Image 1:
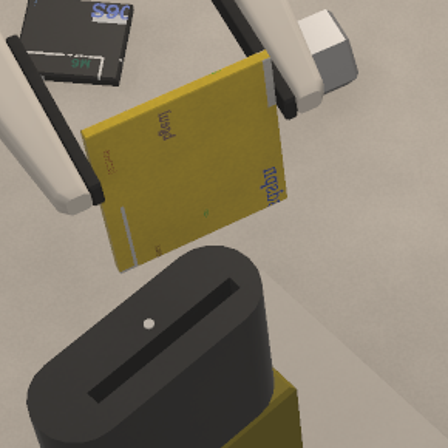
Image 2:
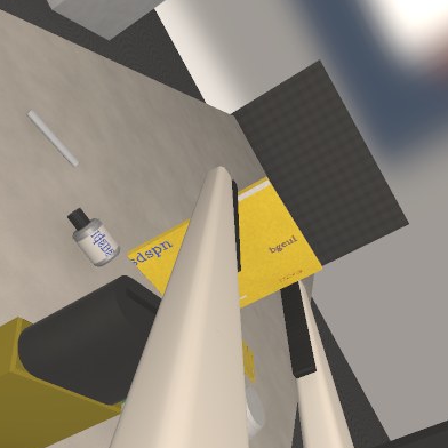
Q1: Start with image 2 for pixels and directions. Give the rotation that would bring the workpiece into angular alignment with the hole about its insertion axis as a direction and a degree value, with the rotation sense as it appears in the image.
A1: anticlockwise 16 deg
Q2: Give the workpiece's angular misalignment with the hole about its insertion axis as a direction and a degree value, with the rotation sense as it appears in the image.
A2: clockwise 16 deg
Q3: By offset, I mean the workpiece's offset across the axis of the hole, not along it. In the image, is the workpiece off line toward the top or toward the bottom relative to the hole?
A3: Toward the top
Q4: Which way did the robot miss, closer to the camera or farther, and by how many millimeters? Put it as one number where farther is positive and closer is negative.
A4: -16 mm
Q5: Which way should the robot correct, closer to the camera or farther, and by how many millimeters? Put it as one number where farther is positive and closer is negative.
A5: +16 mm
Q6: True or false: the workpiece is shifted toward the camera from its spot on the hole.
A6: True
